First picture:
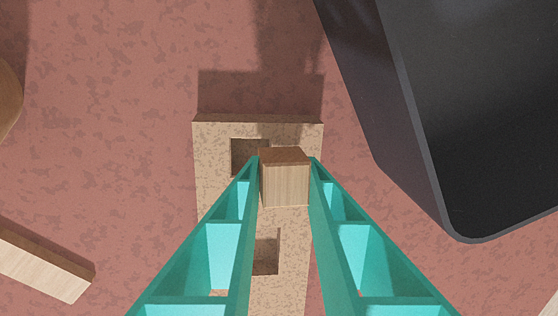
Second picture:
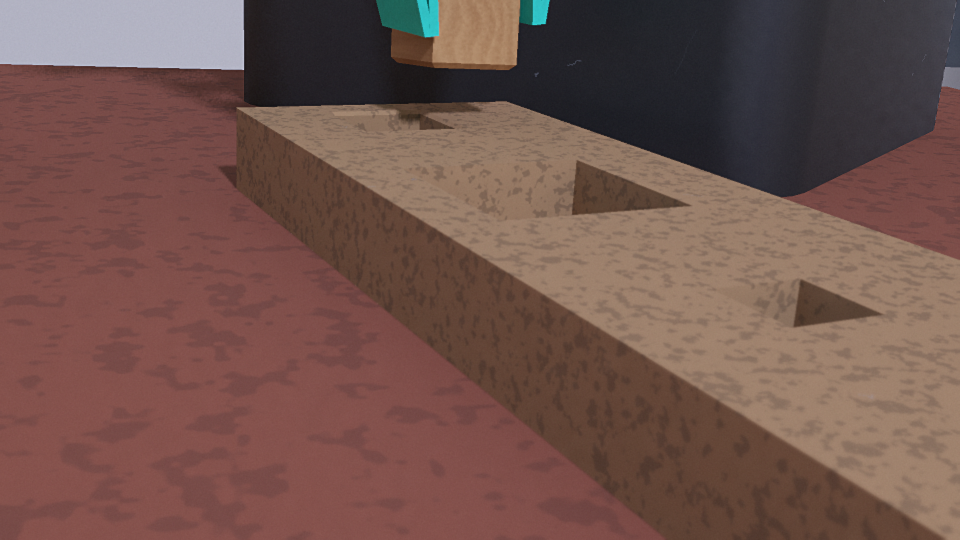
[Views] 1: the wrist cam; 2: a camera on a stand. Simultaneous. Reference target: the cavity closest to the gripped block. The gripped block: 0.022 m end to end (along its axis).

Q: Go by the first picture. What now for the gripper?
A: Swing the gripped block's tail end 3° left and 4° to the far side, pivoting on its leading end. Move the gripped block 11.0 mm left and 1.5 mm to the near side. Then slide it straight in.

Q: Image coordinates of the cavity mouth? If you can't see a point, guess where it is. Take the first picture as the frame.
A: [251, 157]

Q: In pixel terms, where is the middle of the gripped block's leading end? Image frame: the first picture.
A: [278, 165]

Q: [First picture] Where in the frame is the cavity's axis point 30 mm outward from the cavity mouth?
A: [253, 190]

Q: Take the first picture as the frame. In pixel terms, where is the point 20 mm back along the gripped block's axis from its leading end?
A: [286, 184]

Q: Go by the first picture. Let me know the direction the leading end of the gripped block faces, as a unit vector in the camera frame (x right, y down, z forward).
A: [-0.16, -0.29, 0.94]

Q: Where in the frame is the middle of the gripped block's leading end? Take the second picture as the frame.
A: [452, 66]

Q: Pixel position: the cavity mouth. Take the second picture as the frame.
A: [395, 120]

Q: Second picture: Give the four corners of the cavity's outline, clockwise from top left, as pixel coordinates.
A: [332, 112], [420, 110], [462, 127], [368, 130]

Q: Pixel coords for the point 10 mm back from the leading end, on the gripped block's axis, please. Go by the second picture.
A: [455, 10]

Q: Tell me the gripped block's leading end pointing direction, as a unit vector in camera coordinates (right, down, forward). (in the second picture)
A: [-0.06, 0.98, 0.21]

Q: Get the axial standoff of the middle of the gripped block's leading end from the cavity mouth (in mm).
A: 9.6 mm

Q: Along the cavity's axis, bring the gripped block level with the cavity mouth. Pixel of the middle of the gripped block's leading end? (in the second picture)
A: [449, 117]

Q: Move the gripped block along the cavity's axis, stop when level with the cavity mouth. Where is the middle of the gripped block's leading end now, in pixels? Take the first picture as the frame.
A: [275, 157]

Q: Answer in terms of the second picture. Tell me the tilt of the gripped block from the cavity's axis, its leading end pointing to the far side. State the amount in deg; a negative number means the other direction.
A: -5

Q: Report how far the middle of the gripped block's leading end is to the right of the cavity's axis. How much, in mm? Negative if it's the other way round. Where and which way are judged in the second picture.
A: 9.8

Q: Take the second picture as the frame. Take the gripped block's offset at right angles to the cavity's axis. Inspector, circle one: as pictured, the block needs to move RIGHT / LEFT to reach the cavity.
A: Left
